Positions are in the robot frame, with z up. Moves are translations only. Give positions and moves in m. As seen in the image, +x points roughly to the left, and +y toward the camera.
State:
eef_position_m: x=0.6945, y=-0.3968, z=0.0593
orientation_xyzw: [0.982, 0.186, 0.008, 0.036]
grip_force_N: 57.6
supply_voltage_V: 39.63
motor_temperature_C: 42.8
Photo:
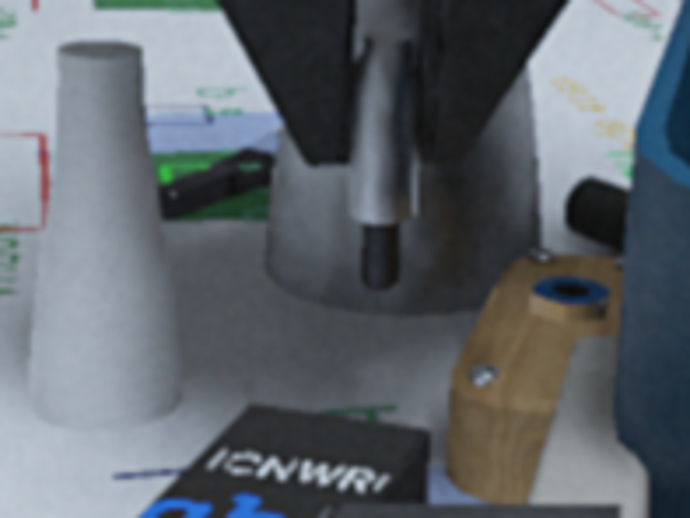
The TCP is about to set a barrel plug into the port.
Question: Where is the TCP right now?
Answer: x=0.6945, y=-0.3968, z=0.0593
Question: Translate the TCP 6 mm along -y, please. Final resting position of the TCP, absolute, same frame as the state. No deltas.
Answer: x=0.6945, y=-0.4028, z=0.0593
